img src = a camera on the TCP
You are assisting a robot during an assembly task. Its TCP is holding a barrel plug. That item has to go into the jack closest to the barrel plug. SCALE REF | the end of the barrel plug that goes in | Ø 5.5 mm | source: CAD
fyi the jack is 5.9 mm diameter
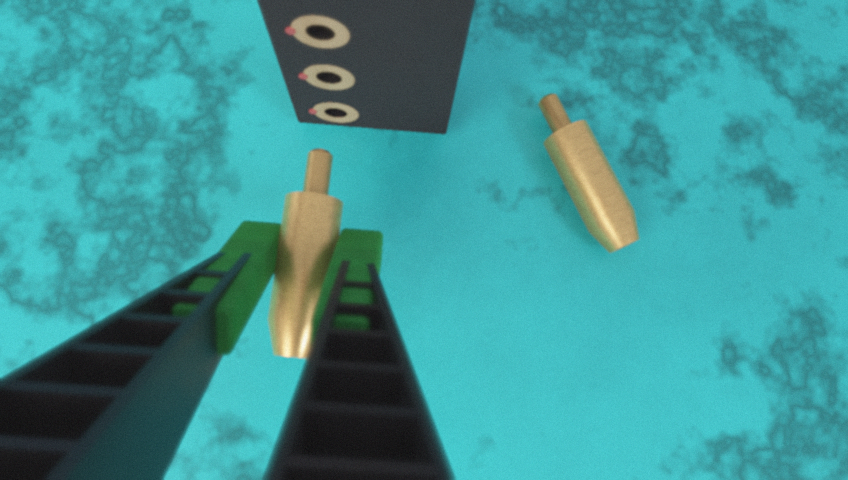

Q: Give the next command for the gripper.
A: It's lined up and straight, so slide it straight in.
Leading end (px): (321, 151)
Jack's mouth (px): (329, 77)
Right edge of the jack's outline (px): (342, 79)
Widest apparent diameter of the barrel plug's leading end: 18 px
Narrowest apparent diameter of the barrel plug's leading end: 6 px
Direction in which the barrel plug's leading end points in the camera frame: [0.09, -0.97, 0.20]
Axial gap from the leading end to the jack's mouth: 17.6 mm
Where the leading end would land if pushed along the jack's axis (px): (329, 77)
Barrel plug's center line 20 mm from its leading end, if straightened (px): (311, 240)
